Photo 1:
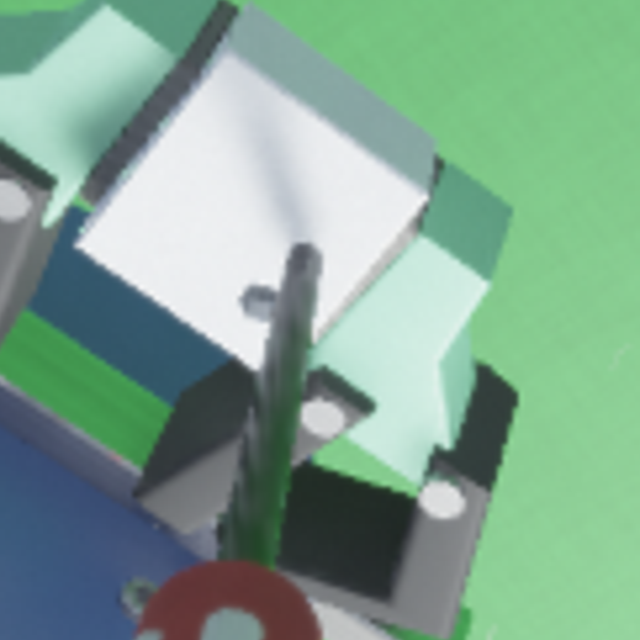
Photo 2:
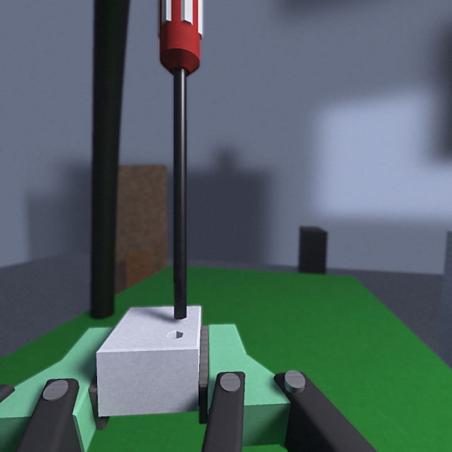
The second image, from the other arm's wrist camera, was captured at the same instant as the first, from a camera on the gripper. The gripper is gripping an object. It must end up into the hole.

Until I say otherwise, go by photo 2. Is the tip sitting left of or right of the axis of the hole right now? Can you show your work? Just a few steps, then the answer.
Tip at (180, 317), hole at (175, 334)
Gap along the axis ≈ 1.4 mm
Pushed straight in, it lands at (180, 322)
Its miss has a component of 5.1 px right
Scale that way ≈ 3.79 px/mm
Offset = 5.1 / 3.79 = 1.3 mm
So: Right
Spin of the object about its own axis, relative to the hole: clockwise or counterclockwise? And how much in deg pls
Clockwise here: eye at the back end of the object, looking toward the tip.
Hard to tell from this view: somewhere between 1° counterclockwise and 33° counterclockwise. A closer look or another angle would help.
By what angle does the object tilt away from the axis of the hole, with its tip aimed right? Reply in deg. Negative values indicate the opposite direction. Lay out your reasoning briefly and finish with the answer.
Tip at (180, 317)
50 mm back along its center line: (180, 140)
If it were straight, that would be at (179, 136)
The difference has a component of 1.1 px right
At about 3.71 px/mm, that's 1.1 / 3.71 = 0.3 mm
Its back end leans asin(0.3 / 50) = 0° that way
So: 0
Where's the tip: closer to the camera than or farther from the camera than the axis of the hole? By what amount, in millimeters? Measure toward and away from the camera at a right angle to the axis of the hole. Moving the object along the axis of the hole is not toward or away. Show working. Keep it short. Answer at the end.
Photo 2: tip at (180, 317), hole at (175, 334)
Photo 1: tip at (304, 259), hole at (258, 302)
Let g be the gap along the axis, d the offset away from photo 2's camera, and s the offset to the right in photo 2
s ≈ 1.4 mm
In photo 2 it looks 4.4 mm out along the axis: 0.88 g + 0.47 d - 0.01 s = 4.4
In photo 1 it looks -5.1 mm out along the axis: 0.42 g - 0.88 d + 0.2 s = -5.1
Solving: g = 1.4 mm, d = 6.8 mm
So: Farther, 6.8 mm
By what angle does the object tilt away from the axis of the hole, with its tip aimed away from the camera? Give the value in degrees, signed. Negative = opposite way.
-4
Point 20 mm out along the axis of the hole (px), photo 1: (229, 396)
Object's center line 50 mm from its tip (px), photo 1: (260, 488)
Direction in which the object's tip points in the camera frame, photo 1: [-0.05, -0.31, 0.95]
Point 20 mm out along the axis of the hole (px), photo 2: (174, 257)
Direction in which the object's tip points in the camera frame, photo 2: [0.00, 1.00, 0.01]
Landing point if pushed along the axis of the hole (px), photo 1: (306, 253)
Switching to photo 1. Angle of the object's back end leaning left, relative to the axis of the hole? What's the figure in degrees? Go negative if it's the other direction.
-1
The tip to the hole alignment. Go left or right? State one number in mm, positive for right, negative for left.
-2.9
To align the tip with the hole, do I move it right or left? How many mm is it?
Left, 2.9 mm
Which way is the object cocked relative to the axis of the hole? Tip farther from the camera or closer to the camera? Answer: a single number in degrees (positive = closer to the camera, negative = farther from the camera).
-4
